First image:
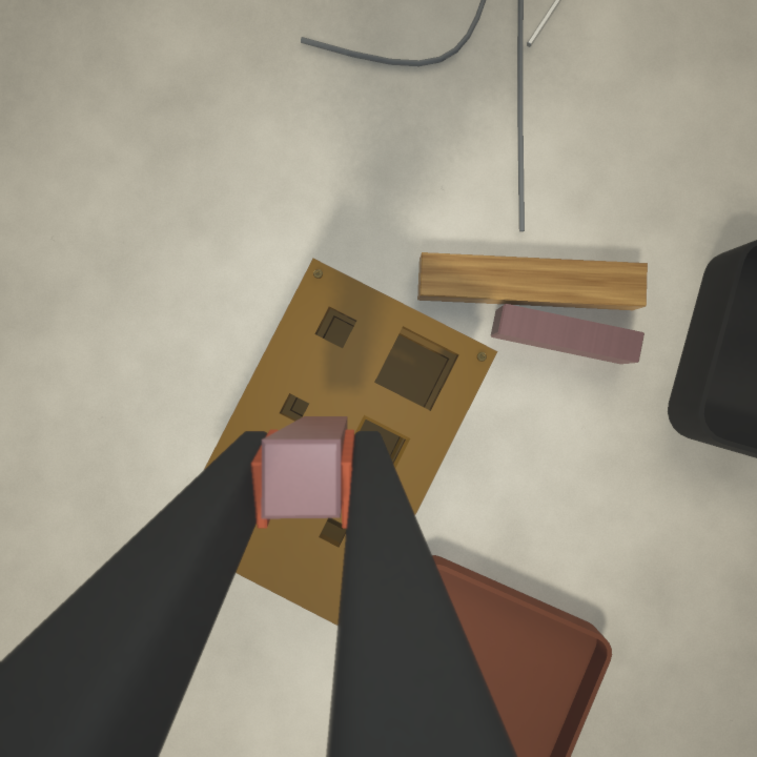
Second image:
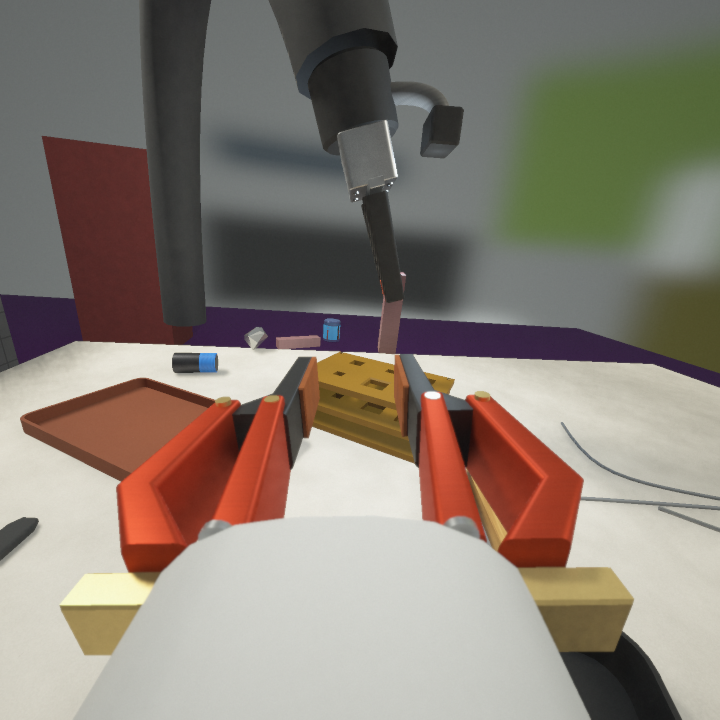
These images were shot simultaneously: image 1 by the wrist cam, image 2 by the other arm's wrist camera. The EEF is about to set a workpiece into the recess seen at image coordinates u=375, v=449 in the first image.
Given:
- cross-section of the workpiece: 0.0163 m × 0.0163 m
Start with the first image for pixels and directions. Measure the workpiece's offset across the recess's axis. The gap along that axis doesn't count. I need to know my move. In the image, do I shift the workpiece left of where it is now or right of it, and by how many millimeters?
Right of it, 19.0 mm
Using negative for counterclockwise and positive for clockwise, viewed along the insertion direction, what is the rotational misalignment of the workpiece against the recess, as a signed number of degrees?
-27°
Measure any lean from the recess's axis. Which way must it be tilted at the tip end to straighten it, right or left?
right
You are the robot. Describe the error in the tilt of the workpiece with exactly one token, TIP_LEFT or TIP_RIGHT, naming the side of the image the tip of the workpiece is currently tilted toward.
TIP_LEFT
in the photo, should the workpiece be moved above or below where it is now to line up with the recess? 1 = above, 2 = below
2
